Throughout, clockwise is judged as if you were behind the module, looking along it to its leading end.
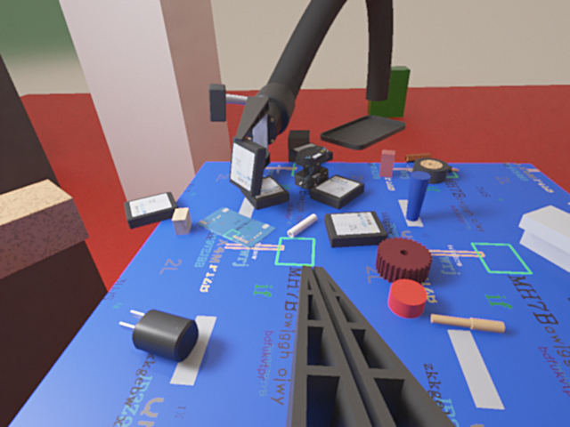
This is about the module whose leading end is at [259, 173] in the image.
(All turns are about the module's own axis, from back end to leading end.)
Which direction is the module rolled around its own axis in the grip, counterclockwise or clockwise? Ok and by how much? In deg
11.9 deg counterclockwise
